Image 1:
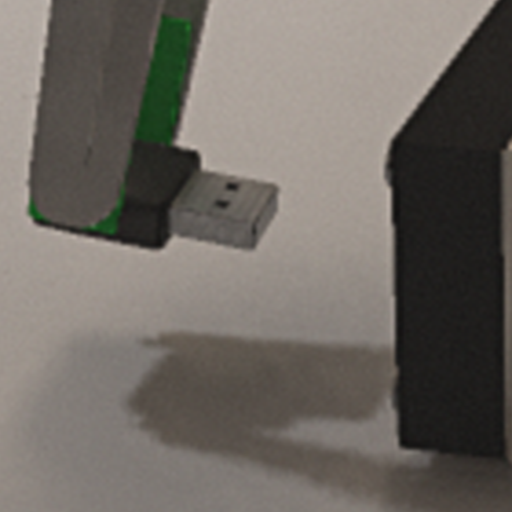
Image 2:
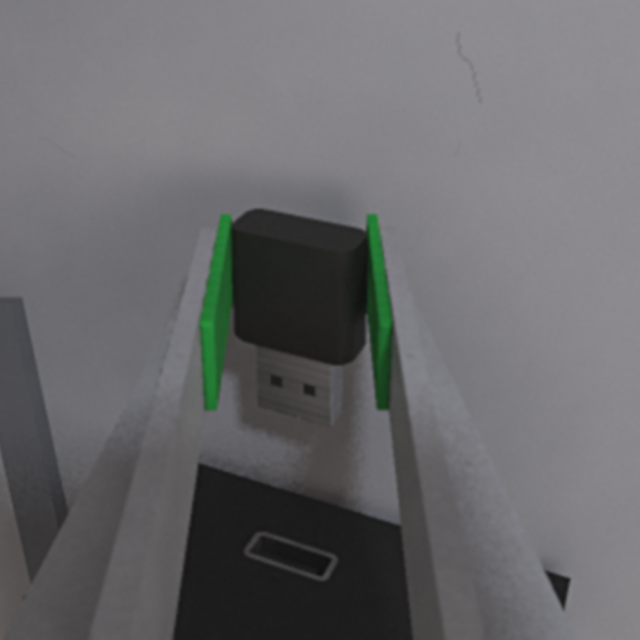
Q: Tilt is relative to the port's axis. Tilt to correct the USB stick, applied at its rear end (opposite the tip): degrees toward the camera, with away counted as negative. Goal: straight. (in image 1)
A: -5.2°

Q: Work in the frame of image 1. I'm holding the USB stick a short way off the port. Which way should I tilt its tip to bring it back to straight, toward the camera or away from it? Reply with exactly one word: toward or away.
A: toward

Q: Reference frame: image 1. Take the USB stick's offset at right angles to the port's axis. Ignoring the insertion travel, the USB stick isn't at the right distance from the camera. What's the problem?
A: It's too close to the camera.

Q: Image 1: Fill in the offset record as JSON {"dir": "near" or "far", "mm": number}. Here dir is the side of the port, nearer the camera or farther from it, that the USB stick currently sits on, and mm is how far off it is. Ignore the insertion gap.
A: {"dir": "near", "mm": 0.8}

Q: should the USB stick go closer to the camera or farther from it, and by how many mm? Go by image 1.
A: farther from the camera, 0.8 mm

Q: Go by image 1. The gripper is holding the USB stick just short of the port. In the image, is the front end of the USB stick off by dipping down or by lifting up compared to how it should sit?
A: down
